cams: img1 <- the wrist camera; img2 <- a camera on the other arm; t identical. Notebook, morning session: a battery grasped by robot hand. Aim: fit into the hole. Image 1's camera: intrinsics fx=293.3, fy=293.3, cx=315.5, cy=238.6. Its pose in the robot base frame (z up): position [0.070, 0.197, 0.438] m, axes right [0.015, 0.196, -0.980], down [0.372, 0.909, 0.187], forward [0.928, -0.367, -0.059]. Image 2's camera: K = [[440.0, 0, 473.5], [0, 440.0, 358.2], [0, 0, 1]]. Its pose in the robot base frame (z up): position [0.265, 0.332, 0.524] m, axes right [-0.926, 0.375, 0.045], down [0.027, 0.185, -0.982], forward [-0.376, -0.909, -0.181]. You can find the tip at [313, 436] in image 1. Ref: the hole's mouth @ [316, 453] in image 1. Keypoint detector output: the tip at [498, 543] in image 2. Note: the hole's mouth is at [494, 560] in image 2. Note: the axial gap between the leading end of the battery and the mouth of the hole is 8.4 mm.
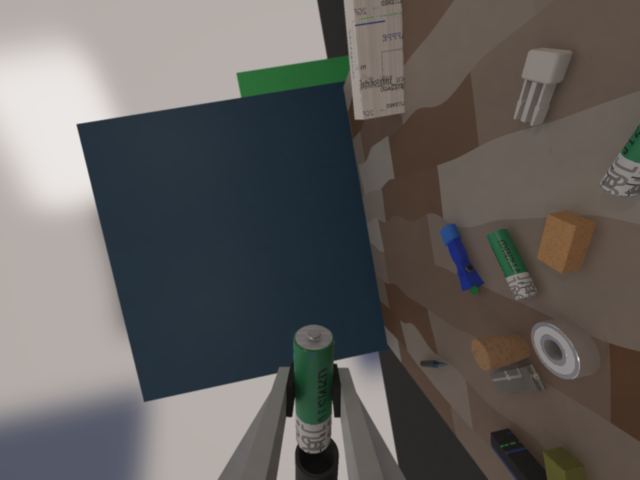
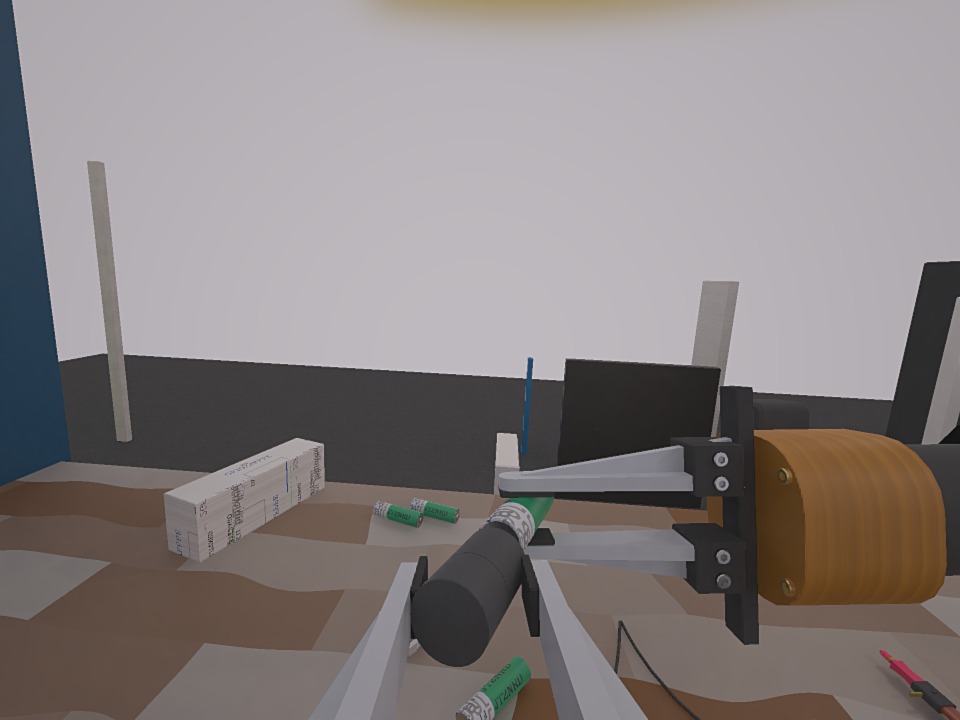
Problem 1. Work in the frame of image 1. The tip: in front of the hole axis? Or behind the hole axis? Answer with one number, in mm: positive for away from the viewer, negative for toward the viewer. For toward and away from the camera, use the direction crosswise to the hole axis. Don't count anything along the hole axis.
1.5

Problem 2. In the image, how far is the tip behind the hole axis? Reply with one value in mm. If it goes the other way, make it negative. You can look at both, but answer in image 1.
1.5
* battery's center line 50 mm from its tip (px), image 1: [313, 336]
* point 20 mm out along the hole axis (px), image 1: [317, 419]
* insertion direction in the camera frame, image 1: [-0.01, 0.93, 0.36]
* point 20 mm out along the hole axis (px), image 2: [514, 534]
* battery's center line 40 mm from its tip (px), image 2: [530, 502]
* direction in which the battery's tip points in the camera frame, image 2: [-0.36, 0.00, -0.93]
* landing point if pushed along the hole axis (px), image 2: [489, 554]
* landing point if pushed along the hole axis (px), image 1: [313, 450]
